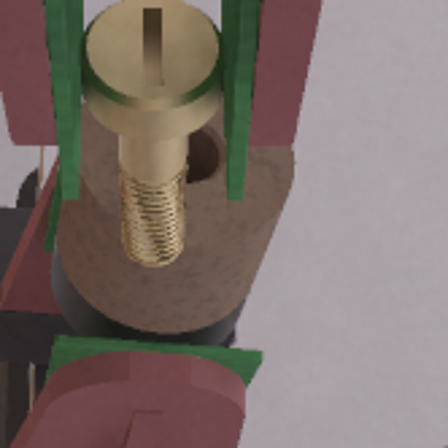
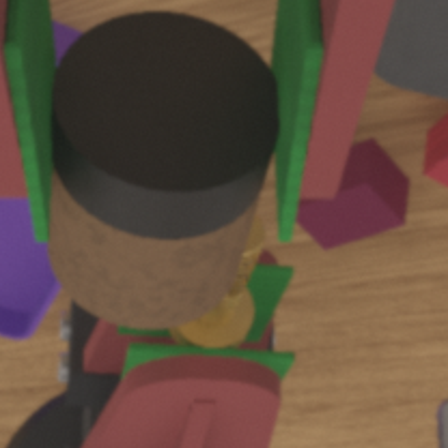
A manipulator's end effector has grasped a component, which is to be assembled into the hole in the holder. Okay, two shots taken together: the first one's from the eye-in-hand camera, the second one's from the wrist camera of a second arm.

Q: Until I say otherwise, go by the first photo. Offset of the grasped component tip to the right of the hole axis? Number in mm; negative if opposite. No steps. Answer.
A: -0.6

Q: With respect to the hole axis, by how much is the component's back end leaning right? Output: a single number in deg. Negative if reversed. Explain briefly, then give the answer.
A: Tip at [153, 241]
20 mm back along its center line: [152, 102]
If it were straight, that would be at [190, 105]
The difference has a component of 37.2 px left
At about 12.31 px/mm, that's 37.2 / 12.31 = 3.0 mm
Its back end leans asin(3.0 / 20) = 9° that way, so its tip points right
So: -9

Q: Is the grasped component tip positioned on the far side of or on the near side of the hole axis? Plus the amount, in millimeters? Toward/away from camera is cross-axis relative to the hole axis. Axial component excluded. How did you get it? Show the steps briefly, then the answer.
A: The first photo: tip at [153, 241], hole at [185, 149]
The second photo: tip at [241, 231], hole at [144, 245]
Let g be the gap along the axis, d the offset away from the first photo's camera, and s the offset to the right in the first photo
s ≈ -0.6 mm
In the first photo it looks -8.9 mm out along the axis: 0.62 g + 0.78 d = -8.9
In the second photo it looks 10.8 mm across the axis (right is positive): -0.94 d + 0.35 s = 10.8
Solving: g = 0.4 mm, d = -11.7 mm
So: 11.7 mm to the near side
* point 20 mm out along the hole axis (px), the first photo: [225, 7]
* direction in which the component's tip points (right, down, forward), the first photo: [-0.03, 0.42, 0.91]
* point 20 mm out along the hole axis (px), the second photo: [129, 336]
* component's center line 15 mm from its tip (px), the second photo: [220, 285]
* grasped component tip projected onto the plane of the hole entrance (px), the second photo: [242, 228]
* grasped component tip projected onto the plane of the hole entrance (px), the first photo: [152, 244]

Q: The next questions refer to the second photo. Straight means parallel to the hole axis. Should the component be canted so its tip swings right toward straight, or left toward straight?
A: Left

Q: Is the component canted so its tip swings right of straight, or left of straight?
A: Right
